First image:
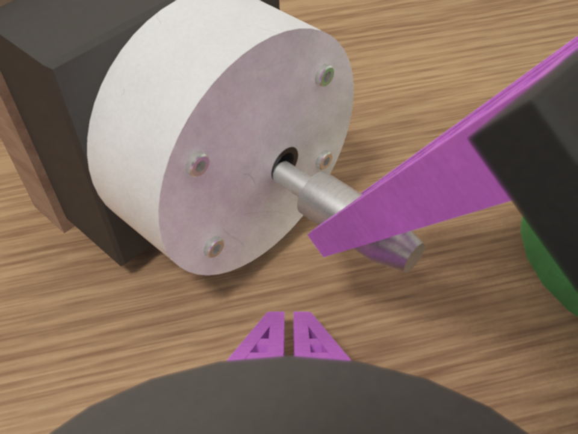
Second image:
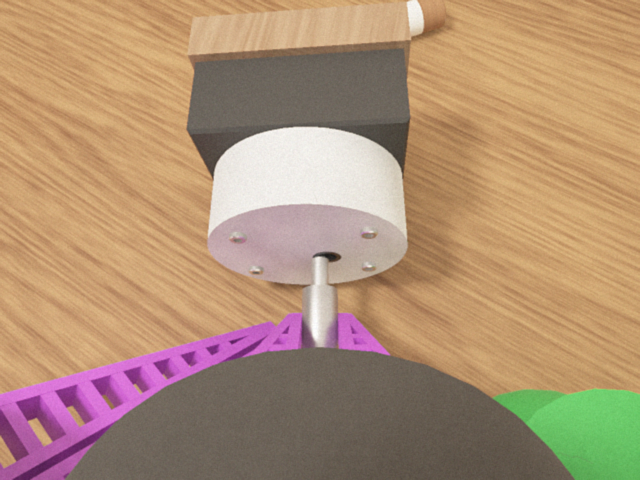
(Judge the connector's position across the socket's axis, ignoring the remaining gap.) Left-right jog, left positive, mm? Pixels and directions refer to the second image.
-2.3 mm
